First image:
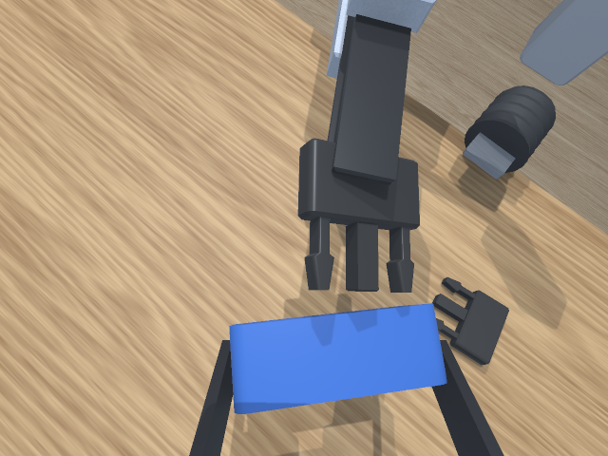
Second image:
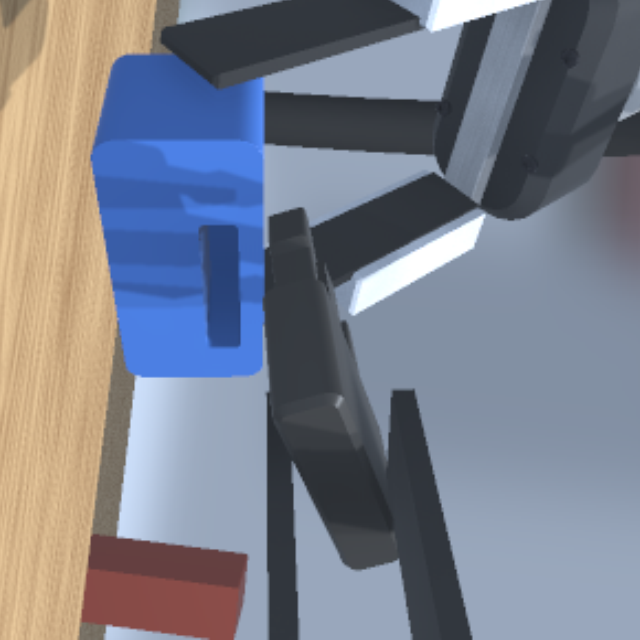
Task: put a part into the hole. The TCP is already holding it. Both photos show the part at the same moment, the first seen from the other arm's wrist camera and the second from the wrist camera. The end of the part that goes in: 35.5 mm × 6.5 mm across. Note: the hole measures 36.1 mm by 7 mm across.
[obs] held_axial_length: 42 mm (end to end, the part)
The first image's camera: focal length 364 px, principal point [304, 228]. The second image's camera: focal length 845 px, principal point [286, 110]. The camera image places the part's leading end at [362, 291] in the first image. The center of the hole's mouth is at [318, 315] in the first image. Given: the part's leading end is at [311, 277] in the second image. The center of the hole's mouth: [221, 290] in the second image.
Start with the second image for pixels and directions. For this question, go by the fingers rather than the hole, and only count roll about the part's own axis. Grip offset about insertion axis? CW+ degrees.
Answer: -17°
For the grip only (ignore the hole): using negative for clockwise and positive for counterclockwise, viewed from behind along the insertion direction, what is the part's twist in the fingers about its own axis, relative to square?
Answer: 17°
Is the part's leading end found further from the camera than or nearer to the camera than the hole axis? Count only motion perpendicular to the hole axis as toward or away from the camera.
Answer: nearer
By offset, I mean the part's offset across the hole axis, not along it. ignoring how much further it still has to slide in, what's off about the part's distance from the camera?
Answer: it's too close
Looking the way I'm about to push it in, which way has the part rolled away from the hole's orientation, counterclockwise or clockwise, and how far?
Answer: Counterclockwise, 18°.
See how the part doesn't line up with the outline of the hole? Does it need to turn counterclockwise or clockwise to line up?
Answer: clockwise
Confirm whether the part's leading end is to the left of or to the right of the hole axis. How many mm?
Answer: right, 16 mm
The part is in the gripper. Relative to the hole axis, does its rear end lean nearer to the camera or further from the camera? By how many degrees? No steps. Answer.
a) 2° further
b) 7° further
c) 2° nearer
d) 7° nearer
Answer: d
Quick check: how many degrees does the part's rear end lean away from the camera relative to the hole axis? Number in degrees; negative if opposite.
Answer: -7
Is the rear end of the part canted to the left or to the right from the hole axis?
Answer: right
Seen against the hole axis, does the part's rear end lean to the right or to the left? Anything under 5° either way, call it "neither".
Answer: neither
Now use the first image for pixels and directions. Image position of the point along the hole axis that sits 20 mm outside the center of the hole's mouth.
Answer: [311, 255]
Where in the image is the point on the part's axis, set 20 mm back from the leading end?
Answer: [361, 223]
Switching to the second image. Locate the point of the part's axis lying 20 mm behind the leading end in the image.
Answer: [324, 366]
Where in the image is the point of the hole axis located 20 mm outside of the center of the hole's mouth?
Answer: [216, 383]
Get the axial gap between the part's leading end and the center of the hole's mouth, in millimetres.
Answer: 6 mm
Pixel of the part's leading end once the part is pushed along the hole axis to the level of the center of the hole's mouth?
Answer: [309, 252]
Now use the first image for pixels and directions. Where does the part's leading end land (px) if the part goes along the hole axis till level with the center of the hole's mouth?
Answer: [364, 311]
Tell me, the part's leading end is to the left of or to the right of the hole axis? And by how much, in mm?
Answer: right, 14 mm
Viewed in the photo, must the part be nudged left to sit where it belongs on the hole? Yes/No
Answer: Yes
